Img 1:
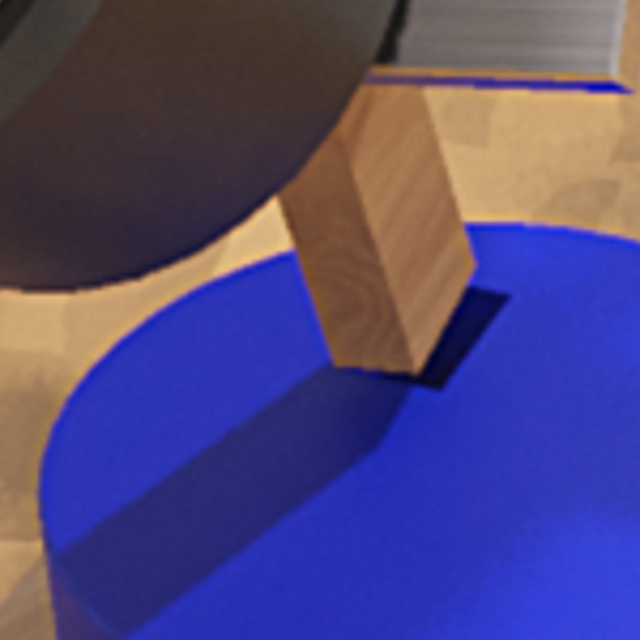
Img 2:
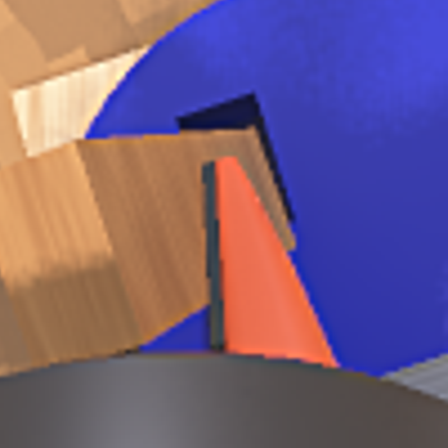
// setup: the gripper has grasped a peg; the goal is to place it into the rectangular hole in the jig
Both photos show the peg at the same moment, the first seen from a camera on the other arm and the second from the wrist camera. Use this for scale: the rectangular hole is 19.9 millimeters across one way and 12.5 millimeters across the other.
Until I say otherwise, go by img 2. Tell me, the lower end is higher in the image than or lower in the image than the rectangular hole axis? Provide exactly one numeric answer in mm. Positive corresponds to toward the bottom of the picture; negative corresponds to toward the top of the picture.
+5.3
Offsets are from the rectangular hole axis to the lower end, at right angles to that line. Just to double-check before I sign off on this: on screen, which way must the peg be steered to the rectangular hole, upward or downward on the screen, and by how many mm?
Upward, 5.3 mm
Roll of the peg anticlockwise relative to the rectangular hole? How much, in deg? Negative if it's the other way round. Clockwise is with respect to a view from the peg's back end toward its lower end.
+1
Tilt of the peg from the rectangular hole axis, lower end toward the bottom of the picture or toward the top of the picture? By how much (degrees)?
Up, 11°
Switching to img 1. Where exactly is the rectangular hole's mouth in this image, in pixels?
[426, 330]
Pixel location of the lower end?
[405, 315]
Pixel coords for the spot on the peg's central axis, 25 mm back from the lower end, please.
[347, 134]
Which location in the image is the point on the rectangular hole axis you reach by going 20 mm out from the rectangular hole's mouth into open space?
[419, 178]
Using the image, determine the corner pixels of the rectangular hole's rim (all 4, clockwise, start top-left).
[412, 272], [513, 294], [441, 392], [337, 367]
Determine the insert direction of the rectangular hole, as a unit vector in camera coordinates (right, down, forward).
[0.07, 0.79, 0.61]
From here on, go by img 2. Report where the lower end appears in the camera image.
[242, 199]
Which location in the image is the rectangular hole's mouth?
[234, 168]
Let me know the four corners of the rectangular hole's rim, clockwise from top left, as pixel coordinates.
[175, 117], [255, 91], [295, 220], [213, 246]
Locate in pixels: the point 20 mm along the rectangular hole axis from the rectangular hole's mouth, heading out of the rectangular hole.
[215, 145]
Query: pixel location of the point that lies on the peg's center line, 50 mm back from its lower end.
[136, 234]
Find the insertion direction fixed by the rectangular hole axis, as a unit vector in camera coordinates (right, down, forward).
[0.20, 0.17, 0.96]
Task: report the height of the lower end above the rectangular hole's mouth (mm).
5.8 mm
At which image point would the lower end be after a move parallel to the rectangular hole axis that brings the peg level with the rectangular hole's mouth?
[247, 203]
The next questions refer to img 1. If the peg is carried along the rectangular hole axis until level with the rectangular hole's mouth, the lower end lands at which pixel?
[408, 358]
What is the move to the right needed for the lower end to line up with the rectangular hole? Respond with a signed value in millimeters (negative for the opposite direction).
+2.2
